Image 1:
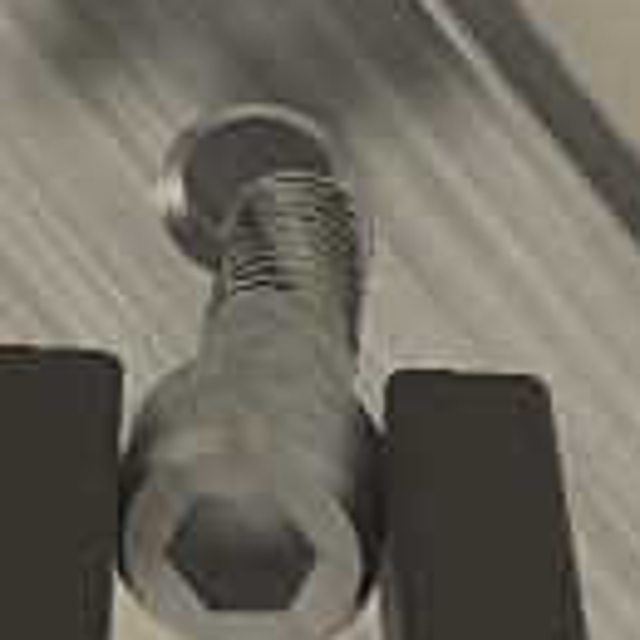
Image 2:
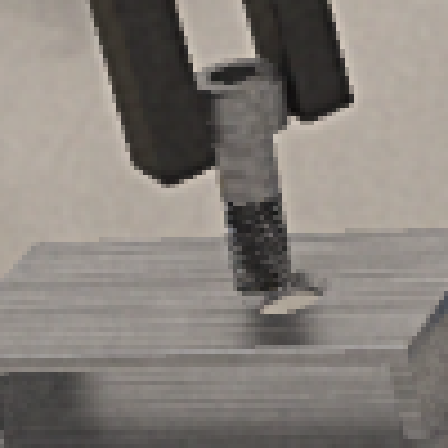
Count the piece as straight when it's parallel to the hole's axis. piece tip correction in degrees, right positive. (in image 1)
-6.3
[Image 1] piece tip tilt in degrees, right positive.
6.3
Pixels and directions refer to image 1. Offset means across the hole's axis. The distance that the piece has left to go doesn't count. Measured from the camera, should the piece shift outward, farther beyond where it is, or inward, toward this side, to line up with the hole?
Inward
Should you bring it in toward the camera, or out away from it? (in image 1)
In toward the camera
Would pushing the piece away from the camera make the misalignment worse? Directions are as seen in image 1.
Yes
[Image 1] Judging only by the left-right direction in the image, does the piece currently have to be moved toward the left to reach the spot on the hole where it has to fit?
Yes
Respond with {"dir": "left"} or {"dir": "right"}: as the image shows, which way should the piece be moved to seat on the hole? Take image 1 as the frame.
{"dir": "left"}
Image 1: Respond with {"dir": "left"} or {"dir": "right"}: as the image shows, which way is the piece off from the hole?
{"dir": "right"}
